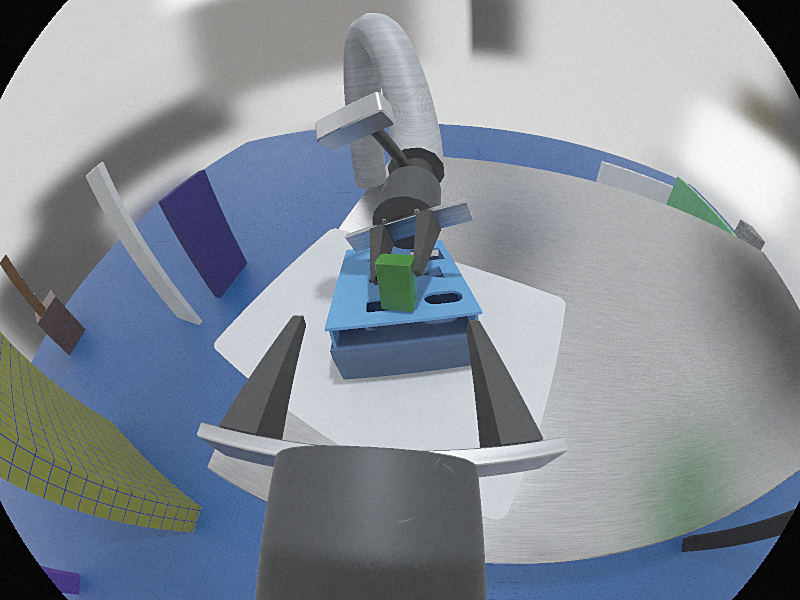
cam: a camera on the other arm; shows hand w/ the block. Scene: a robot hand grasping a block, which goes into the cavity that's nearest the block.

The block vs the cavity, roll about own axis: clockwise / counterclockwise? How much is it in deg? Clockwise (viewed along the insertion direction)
Clockwise, 20°

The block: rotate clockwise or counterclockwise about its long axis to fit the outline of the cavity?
Counterclockwise

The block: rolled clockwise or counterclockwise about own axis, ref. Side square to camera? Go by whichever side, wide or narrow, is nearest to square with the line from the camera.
Clockwise

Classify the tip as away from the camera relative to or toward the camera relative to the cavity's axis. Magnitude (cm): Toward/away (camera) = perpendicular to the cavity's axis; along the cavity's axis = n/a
Toward, 1.05 cm

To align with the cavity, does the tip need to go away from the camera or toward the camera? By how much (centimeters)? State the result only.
Away, 1.05 cm

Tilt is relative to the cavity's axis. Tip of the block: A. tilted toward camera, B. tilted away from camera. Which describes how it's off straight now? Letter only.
B

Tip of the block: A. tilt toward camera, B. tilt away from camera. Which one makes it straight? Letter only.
A
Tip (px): (399, 304)
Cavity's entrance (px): (382, 303)
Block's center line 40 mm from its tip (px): (395, 264)
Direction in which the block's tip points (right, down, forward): [0.08, 0.80, 0.59]
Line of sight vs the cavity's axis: 58°
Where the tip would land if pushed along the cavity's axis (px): (399, 307)
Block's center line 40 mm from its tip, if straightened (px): (395, 263)
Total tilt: 4°
